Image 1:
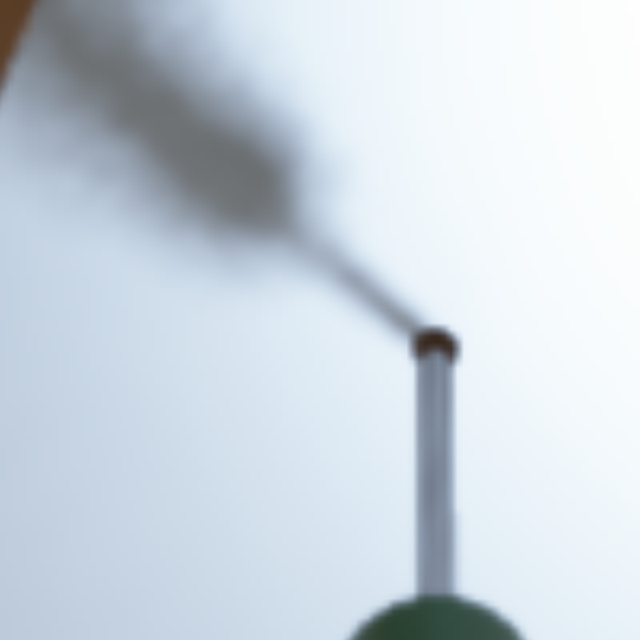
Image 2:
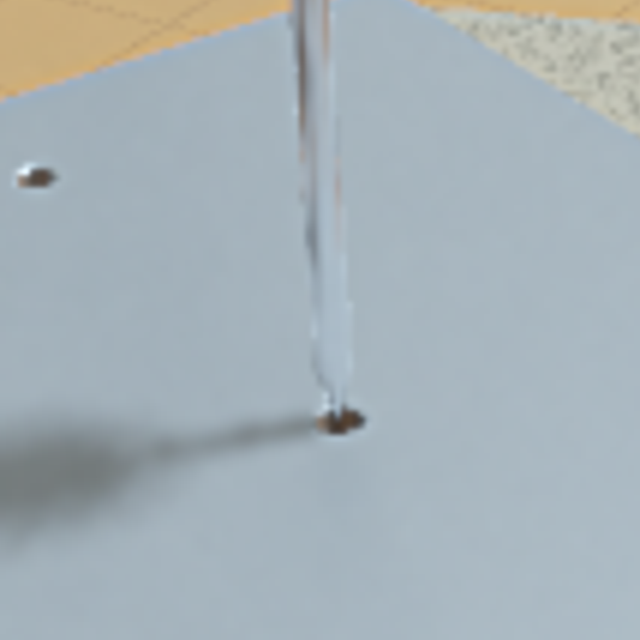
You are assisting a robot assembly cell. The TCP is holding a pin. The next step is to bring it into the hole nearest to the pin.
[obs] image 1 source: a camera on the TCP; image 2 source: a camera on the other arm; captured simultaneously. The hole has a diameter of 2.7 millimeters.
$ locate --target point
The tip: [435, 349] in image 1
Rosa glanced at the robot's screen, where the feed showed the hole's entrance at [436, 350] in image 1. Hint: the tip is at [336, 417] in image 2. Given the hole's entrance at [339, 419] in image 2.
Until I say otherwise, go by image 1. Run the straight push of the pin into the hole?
Yes. It's lined up and straight, so push it straight in.
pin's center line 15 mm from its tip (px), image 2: [320, 170]
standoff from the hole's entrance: 0.2 mm
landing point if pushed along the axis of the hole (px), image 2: [337, 419]
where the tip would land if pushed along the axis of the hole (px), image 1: [435, 348]
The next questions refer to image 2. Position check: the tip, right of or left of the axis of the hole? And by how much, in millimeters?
0.1 mm left
